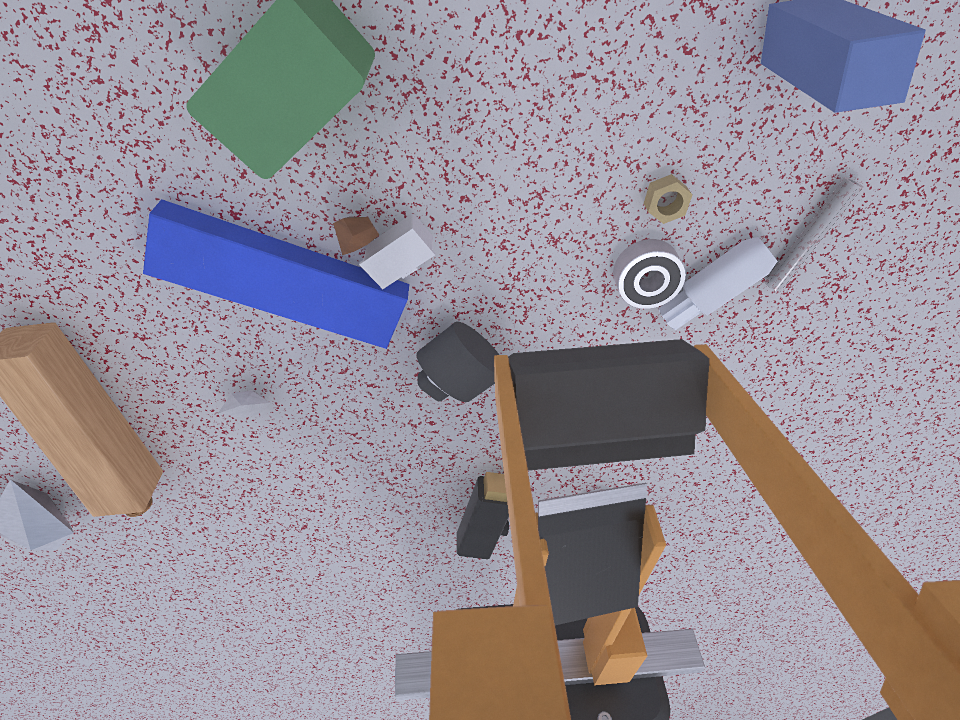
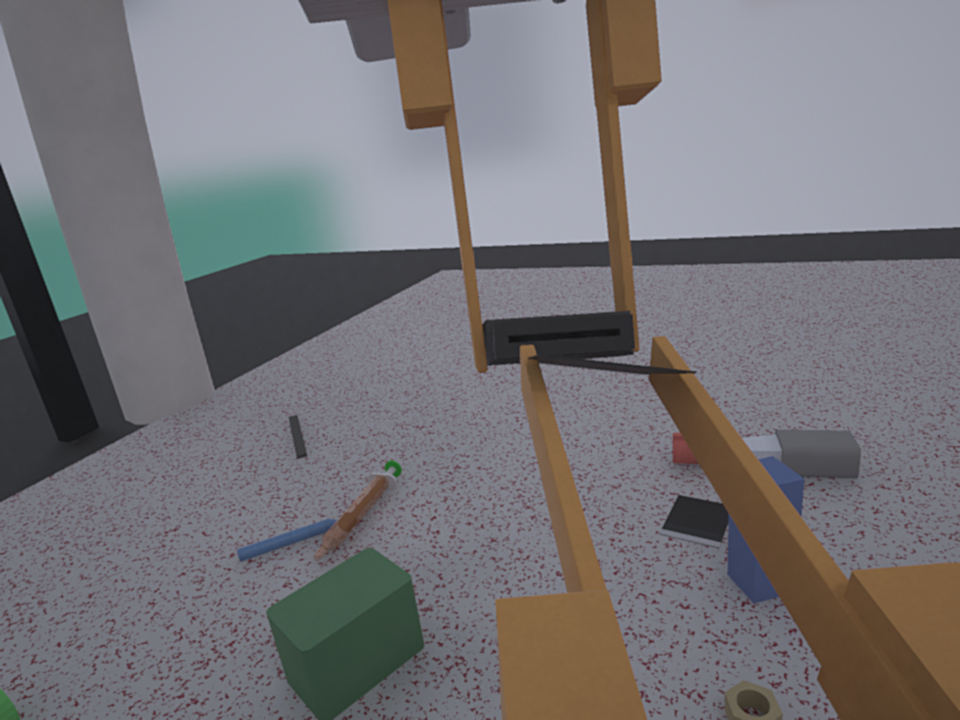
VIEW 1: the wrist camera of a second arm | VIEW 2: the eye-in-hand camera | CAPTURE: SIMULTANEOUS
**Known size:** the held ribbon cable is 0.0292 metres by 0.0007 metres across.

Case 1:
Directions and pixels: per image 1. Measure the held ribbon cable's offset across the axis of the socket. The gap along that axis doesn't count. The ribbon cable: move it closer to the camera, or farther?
Closer
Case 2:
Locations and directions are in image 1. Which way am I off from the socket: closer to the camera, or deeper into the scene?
Deeper into the scene.
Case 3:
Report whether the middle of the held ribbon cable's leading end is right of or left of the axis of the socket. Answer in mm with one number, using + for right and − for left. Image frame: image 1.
-2.5
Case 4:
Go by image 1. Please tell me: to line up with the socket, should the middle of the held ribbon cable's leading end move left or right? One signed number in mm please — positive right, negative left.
2.5
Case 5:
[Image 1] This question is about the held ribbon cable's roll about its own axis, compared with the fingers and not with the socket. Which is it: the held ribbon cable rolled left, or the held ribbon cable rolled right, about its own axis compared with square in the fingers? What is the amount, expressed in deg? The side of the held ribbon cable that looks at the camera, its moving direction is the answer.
10° right
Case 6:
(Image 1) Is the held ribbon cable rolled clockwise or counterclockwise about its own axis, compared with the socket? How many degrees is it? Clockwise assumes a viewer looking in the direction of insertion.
10° clockwise
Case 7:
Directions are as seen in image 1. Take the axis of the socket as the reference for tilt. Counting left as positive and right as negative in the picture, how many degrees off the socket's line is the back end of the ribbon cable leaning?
2°
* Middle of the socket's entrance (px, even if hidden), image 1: (604, 453)
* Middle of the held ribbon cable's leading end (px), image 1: (593, 492)
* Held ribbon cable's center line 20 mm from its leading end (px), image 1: (590, 560)
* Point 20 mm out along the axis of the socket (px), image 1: (604, 529)
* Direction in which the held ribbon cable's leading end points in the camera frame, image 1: [-0.02, -0.95, -0.30]
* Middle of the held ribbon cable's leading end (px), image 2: (579, 366)
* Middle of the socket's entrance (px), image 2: (564, 335)
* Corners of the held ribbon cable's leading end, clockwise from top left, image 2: (522, 359), (636, 371), (636, 374), (522, 362)
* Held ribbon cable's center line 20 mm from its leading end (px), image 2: (597, 365)
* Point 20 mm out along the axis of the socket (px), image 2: (581, 329)
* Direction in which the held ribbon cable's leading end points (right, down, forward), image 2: [-0.02, 0.03, 1.00]
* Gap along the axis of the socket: 14.9 mm
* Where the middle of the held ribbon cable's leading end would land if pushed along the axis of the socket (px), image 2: (566, 368)
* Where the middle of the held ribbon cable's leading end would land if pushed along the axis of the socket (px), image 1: (593, 437)
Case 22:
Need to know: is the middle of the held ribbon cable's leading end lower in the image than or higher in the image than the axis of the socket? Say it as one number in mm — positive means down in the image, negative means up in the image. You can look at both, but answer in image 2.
8.7
